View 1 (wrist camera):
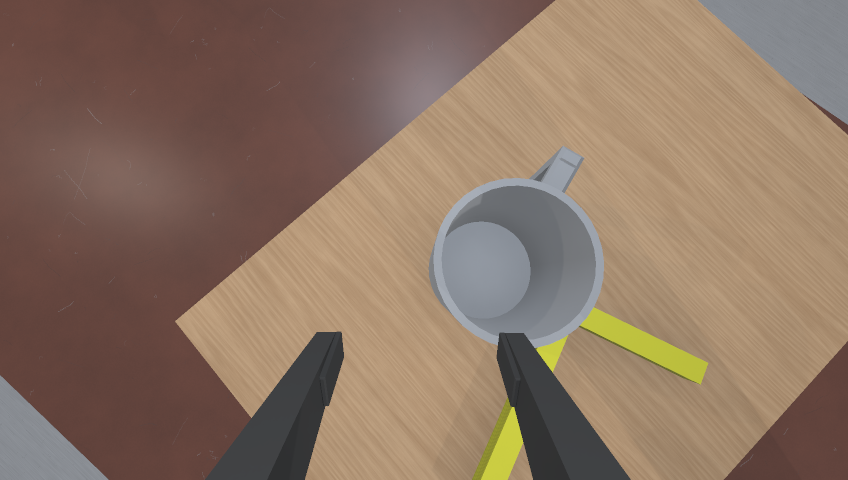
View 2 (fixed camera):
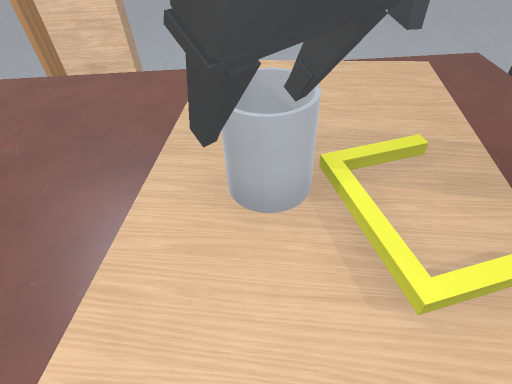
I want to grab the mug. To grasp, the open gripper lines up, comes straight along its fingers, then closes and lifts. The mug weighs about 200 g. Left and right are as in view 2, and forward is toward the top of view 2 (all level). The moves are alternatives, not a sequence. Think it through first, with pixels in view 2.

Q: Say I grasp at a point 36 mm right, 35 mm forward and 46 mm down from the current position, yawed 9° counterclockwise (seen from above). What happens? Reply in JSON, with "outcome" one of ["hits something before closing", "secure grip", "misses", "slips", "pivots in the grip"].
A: Open fingertips: [280, 161] and [325, 124]
Their height above the table: 55 mm
Way in: clear.
The fingers overlap it by 22 mm from their tips.
They meet a corner or a slope.
That's too steep for friction to hold.
Answer: {"outcome": "slips"}

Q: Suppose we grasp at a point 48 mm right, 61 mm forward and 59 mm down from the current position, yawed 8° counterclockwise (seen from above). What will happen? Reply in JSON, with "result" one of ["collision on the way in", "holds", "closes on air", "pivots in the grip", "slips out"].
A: Open fingertips: [293, 152] and [333, 120]
Their height above the table: 42 mm
Way in: a finger hits the mug at [310, 119].
Answer: {"result": "collision on the way in"}

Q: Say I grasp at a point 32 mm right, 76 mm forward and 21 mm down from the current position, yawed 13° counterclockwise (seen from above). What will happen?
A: Open fingertips: [275, 99] and [314, 70]
Their height above the table: 80 mm
Way in: clear.
The fingers overlap it by 13 mm from their tips.
Width at the pads: 6 mm
Once gripped, the pads press on it head-on.
Weight: about 200 g
Center of mass: [267, 143]
The pads can hold that.
Answer: It's held firmly, and lifts cleanly.
